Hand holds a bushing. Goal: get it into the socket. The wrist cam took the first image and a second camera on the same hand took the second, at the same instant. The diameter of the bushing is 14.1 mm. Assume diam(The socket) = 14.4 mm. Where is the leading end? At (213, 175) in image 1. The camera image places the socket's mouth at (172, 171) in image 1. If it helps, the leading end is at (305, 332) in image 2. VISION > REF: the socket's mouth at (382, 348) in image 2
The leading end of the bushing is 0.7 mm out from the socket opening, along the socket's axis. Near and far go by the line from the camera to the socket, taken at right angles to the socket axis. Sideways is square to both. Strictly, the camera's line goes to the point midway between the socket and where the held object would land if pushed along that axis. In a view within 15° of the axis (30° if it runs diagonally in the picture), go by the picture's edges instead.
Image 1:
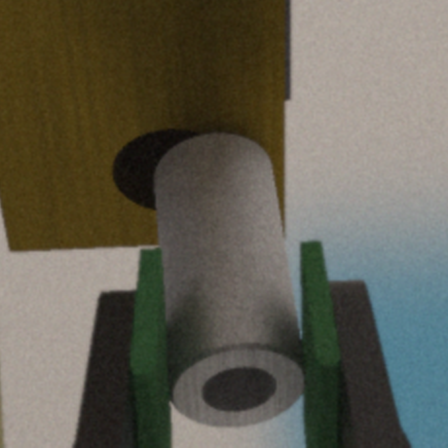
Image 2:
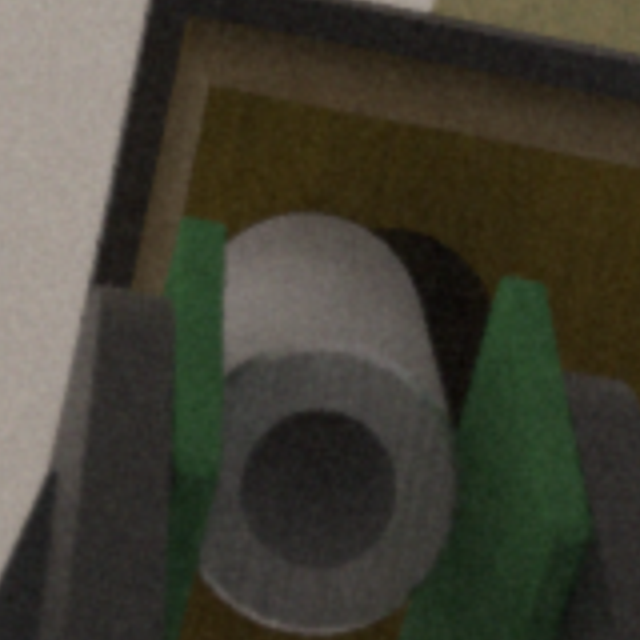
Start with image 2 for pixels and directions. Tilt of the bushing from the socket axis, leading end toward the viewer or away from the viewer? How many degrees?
away, 2.2°
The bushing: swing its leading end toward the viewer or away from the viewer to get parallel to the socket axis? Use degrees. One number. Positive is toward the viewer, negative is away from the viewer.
+2.2
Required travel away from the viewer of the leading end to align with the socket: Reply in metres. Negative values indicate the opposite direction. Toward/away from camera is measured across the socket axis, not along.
+0.0028
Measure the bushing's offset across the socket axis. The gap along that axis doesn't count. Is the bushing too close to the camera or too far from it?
Too close
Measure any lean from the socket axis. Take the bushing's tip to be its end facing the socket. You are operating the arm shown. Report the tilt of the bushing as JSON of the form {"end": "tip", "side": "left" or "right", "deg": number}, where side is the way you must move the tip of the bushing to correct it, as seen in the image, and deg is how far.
{"end": "tip", "side": "left", "deg": 3.4}
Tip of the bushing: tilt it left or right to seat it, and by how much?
Left by 3.4°
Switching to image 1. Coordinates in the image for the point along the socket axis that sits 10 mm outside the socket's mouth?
(171, 239)
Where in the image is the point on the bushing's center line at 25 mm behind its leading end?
(235, 360)
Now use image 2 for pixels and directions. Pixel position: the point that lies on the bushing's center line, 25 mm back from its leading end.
(316, 467)
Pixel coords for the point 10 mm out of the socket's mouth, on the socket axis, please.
(404, 399)
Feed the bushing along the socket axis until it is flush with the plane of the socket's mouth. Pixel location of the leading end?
(304, 329)
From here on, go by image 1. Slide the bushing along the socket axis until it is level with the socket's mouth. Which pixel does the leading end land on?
(213, 171)
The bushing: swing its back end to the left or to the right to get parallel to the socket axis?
left
